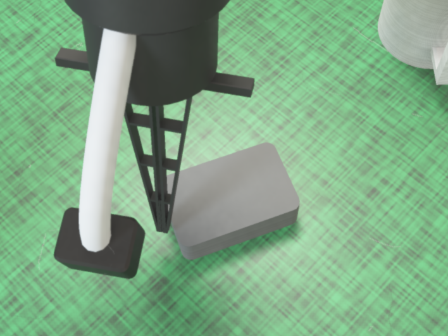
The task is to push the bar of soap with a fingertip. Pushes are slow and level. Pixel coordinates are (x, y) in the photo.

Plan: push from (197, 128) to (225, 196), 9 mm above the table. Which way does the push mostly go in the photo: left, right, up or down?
down

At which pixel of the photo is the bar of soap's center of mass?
(229, 200)

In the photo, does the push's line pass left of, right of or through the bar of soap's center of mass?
Through it

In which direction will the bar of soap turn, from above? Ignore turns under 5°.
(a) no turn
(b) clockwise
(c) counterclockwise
a
